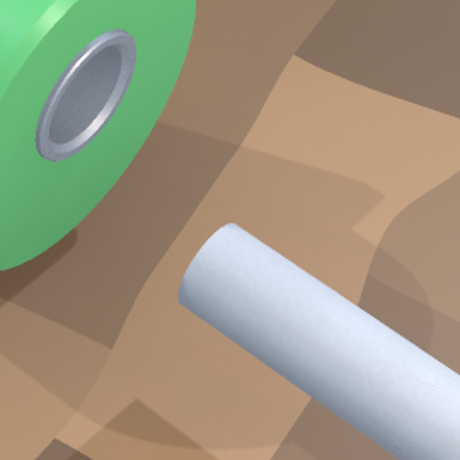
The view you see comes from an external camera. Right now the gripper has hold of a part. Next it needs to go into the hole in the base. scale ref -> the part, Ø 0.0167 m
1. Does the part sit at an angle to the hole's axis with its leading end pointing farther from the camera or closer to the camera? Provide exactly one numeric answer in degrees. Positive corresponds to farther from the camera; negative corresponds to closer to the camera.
0
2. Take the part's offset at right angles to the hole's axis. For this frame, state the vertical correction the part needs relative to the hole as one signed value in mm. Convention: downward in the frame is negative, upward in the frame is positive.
+12.3 mm
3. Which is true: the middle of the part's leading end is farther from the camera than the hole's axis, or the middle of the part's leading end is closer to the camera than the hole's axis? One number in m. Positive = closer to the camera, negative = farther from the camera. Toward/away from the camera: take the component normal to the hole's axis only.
-0.0141
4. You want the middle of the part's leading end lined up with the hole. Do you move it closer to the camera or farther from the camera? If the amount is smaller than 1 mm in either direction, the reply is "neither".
Closer
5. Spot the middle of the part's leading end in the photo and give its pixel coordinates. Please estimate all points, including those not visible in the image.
x=207, y=264
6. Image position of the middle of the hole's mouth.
x=90, y=98
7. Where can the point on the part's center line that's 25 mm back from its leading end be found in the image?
x=327, y=346
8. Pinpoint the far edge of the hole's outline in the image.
x=108, y=111
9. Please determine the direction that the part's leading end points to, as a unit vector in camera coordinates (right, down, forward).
[-0.74, -0.50, 0.45]
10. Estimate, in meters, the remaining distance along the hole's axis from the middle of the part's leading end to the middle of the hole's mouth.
0.0295 m
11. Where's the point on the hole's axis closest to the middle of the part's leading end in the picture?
x=227, y=189
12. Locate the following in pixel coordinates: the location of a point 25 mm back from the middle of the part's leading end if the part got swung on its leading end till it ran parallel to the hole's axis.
x=327, y=346
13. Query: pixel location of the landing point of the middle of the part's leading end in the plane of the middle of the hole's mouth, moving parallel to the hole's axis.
x=76, y=173
